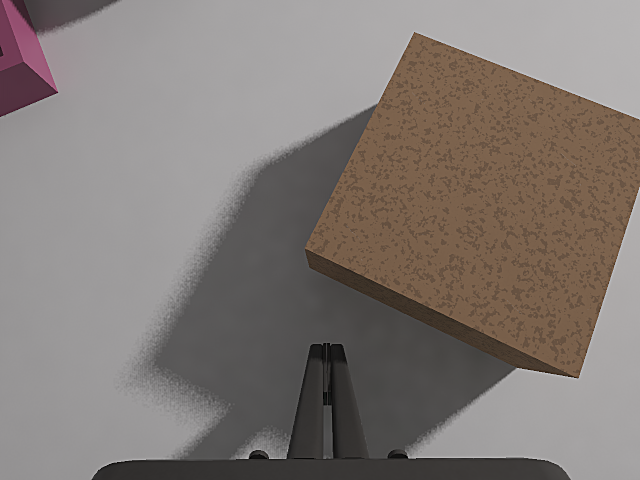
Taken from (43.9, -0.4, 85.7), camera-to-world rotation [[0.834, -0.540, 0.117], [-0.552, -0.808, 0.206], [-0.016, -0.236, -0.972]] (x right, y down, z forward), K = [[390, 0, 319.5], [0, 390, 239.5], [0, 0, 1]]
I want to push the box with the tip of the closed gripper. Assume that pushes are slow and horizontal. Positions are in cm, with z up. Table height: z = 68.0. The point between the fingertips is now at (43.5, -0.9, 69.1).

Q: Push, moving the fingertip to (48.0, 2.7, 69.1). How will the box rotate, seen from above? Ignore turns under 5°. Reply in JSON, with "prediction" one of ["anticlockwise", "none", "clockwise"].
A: {"prediction": "clockwise"}

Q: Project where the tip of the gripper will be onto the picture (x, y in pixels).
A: (364, 221)

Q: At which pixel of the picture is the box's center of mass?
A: (467, 204)

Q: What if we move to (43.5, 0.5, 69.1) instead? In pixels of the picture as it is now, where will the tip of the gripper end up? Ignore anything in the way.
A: (308, 321)

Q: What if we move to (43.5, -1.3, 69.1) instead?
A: (332, 358)

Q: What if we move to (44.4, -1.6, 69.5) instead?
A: (354, 353)

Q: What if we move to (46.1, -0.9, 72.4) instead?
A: (390, 308)

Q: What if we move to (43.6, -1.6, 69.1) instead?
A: (337, 362)
